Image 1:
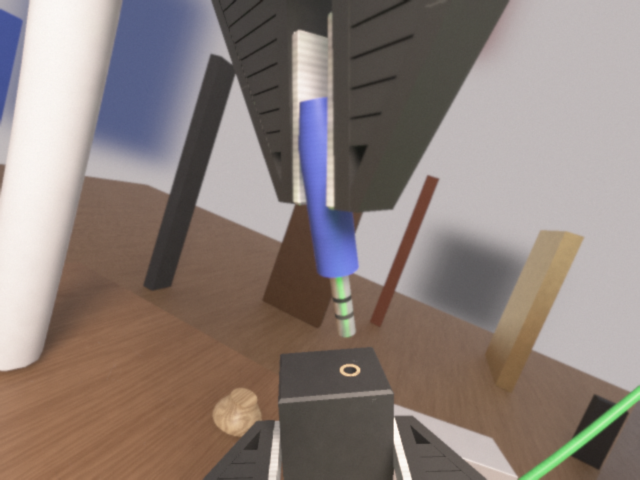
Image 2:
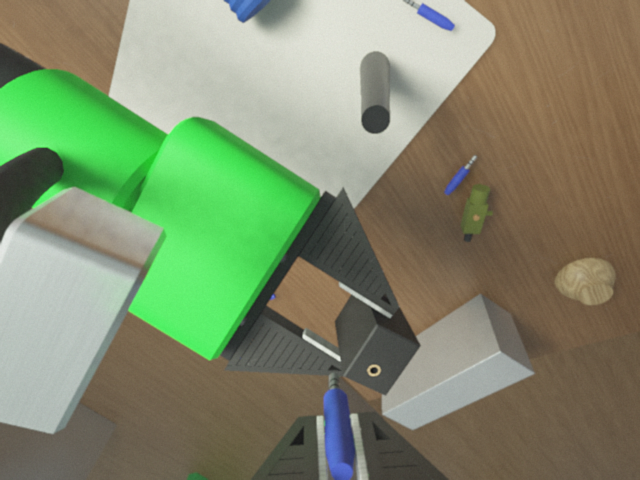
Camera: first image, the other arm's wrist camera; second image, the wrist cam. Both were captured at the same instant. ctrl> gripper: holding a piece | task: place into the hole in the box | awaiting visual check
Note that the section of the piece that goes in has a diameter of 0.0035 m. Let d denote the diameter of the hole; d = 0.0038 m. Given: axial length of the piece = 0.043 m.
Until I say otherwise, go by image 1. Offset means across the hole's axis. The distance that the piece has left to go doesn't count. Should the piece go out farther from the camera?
Yes

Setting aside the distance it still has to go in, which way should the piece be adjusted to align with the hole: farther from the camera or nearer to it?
Farther

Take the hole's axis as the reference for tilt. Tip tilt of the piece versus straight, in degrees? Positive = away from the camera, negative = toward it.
+6.4°

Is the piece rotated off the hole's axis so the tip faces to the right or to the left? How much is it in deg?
5.4 deg right
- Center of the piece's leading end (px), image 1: [346, 333]
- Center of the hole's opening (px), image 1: [350, 370]
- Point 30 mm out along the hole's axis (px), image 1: [347, 266]
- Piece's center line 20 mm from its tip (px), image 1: [333, 237]
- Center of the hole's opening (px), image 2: [374, 370]
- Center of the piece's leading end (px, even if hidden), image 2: [333, 376]
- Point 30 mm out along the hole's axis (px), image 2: [389, 424]
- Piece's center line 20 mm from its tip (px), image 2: [336, 411]
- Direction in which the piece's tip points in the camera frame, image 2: [0.01, -0.12, 0.99]
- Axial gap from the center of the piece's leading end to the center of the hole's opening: 24.0 mm
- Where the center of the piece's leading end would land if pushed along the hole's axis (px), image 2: [329, 339]
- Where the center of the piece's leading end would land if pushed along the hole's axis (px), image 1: [349, 440]
